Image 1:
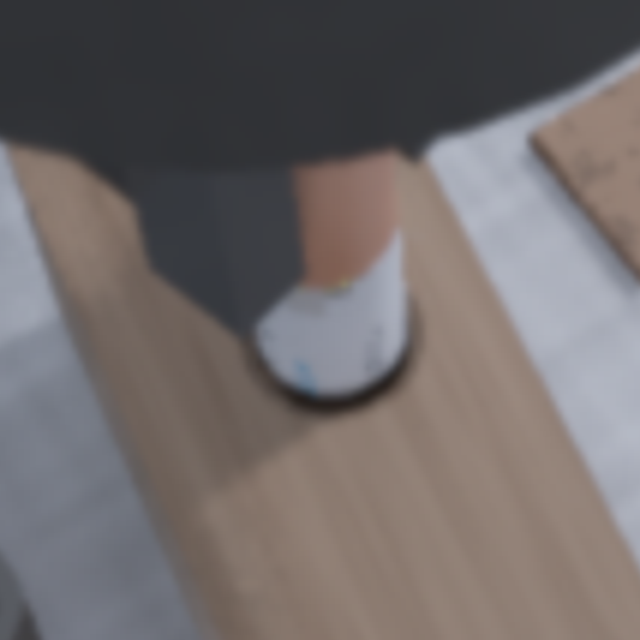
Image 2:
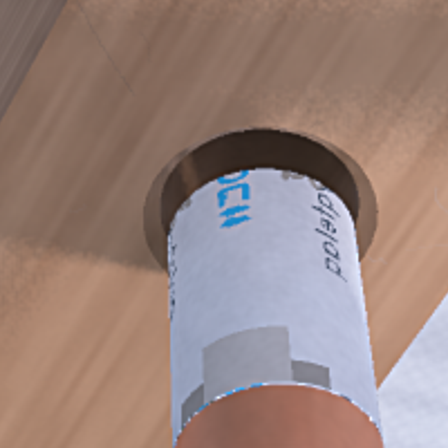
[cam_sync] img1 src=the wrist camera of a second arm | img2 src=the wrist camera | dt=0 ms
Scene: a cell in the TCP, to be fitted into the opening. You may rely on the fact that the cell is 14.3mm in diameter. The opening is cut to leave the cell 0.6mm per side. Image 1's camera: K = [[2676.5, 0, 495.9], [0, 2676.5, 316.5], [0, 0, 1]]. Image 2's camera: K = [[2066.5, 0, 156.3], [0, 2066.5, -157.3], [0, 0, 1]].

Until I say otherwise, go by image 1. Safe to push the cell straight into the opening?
Yes. It's lined up and straight, so push it straight in.
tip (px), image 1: (332, 328)
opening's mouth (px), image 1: (332, 337)
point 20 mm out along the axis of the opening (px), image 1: (320, 241)
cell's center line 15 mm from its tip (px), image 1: (323, 256)
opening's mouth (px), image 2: (260, 218)
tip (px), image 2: (261, 238)
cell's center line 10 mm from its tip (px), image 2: (268, 332)
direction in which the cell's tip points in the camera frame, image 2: [-0.01, -0.51, 0.86]
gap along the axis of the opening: 2.2 mm
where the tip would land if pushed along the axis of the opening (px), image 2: (260, 219)
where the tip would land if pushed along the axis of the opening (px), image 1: (333, 338)
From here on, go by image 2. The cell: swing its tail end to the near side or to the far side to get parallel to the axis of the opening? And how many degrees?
0 degrees
